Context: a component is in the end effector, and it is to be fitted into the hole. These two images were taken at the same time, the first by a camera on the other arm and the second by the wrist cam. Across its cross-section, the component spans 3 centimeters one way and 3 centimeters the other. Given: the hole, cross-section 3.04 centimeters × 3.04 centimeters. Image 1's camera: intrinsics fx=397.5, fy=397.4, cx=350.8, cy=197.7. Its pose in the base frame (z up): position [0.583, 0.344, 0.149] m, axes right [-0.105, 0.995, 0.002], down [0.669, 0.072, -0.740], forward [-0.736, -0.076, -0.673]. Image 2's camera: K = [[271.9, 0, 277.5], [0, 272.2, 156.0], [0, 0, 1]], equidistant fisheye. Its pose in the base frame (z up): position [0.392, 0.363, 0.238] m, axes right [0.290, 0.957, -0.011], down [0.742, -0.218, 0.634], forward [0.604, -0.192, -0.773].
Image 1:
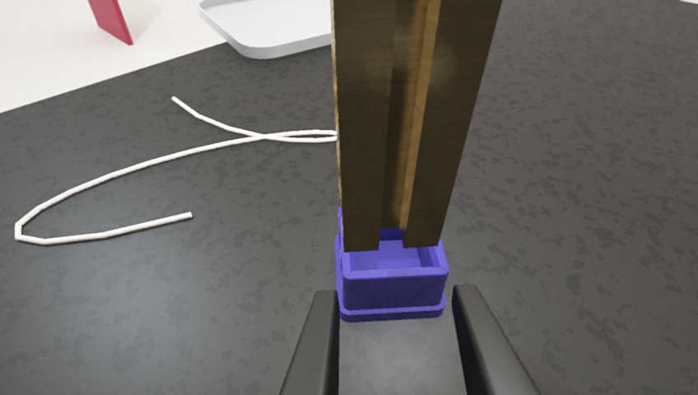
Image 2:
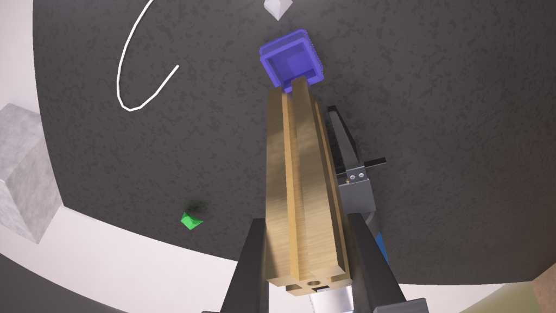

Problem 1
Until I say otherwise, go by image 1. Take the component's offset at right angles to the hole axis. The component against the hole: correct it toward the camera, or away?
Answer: away
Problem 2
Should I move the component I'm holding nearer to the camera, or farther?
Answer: I should move it farther.
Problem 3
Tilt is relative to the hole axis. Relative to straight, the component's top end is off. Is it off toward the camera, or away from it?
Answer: toward
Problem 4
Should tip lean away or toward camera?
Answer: toward
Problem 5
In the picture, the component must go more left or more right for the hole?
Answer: More right
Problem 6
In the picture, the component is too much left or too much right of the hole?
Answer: Too much left
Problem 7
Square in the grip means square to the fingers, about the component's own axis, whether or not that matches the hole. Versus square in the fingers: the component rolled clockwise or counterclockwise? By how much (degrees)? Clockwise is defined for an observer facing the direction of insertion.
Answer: 23 deg counterclockwise
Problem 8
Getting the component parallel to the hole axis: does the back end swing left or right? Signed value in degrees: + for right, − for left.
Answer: 0
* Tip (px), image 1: [384, 213]
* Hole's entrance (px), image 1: [389, 236]
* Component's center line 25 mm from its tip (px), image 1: [389, 159]
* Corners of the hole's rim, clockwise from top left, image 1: [350, 212], [419, 209], [434, 263], [355, 267]
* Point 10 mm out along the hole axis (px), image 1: [391, 219]
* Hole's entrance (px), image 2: [292, 68]
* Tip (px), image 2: [294, 98]
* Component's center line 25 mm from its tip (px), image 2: [297, 117]
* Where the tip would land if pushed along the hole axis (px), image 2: [293, 83]
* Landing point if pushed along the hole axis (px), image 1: [380, 261]
